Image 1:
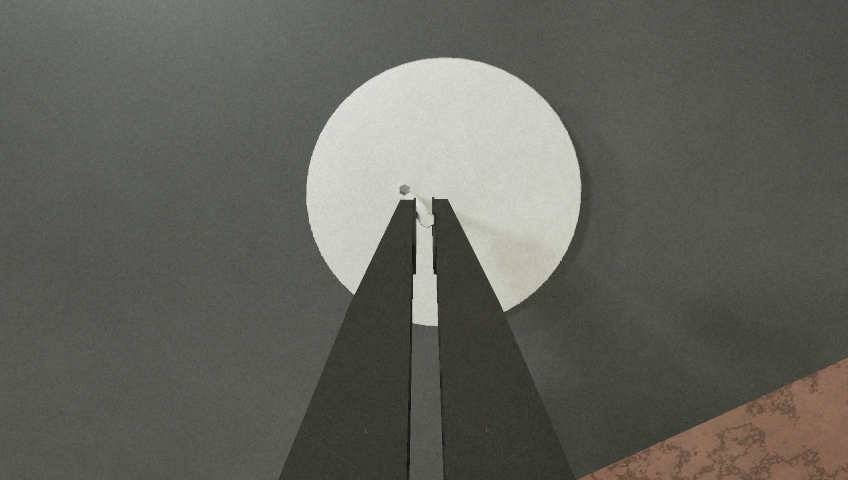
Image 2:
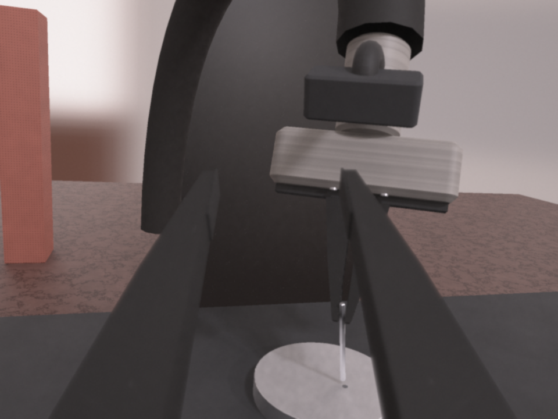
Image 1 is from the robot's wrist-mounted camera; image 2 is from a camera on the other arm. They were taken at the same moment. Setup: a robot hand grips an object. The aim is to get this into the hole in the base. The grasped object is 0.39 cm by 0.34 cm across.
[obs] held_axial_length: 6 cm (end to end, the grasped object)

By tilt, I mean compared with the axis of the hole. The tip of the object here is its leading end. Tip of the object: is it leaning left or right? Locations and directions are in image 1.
Left.
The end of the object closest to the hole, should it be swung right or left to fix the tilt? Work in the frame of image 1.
It should be swung right.
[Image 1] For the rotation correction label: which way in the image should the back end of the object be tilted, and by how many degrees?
Left, 6°
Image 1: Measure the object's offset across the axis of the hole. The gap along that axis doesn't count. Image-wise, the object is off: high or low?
Low
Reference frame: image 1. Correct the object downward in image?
No
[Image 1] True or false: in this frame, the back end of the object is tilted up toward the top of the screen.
True
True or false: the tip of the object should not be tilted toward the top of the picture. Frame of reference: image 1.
False
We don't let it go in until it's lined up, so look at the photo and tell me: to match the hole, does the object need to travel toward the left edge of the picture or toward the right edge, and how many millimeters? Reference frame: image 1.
Toward the left edge, 2.1 mm
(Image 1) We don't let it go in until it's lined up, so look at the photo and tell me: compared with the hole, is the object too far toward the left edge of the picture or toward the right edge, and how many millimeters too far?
Toward the right edge, 2.1 mm
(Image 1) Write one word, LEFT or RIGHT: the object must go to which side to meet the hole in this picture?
LEFT
